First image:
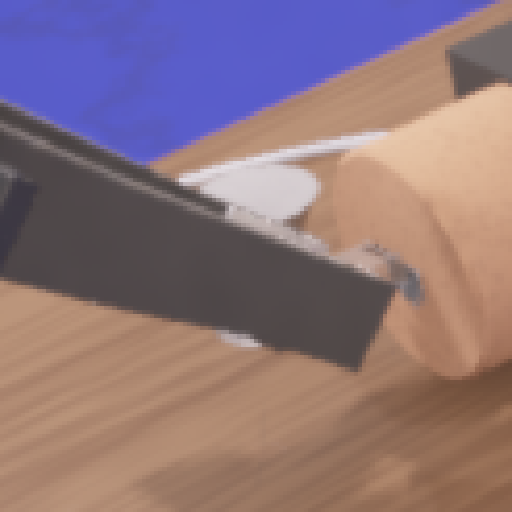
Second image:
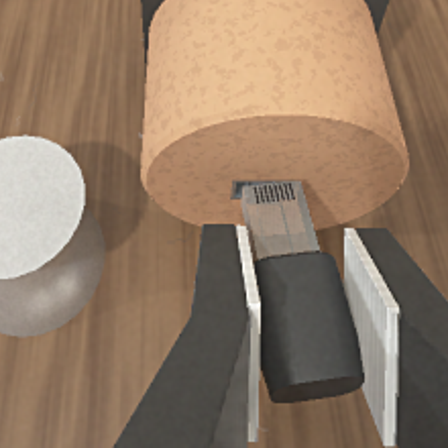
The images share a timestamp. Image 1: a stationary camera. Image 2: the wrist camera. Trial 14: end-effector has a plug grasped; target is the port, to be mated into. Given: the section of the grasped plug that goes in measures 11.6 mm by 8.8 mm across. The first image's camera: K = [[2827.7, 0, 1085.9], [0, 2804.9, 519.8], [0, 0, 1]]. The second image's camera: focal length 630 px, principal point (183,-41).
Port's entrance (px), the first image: (405,278)
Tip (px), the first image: (387,260)
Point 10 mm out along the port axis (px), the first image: (366,297)
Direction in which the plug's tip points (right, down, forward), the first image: [0.60, -0.46, 0.65]
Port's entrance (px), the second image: (264,190)
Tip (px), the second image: (270,191)
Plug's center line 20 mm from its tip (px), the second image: (295,295)
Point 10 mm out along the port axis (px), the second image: (268,238)
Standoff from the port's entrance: 3 mm
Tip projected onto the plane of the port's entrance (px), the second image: (268,176)
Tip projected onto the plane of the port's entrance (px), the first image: (400,254)
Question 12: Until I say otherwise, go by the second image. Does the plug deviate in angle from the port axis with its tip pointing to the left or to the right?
Left
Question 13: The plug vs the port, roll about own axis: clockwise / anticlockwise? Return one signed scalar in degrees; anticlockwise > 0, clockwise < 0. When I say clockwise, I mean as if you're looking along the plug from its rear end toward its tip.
0
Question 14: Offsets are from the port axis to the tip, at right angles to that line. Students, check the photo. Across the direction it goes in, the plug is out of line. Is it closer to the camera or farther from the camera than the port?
Closer
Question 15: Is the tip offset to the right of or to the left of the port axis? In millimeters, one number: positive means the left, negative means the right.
-1
